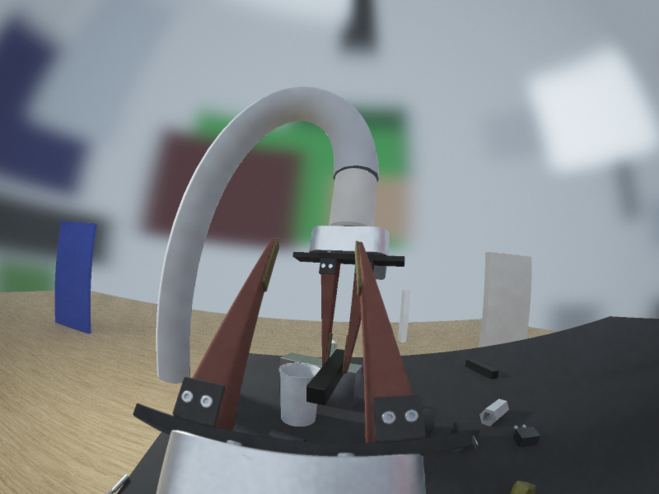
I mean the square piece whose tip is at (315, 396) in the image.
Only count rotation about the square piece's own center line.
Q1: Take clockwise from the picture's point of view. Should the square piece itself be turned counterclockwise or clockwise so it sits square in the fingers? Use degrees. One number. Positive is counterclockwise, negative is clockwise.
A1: 0
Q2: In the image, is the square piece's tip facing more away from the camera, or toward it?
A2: toward
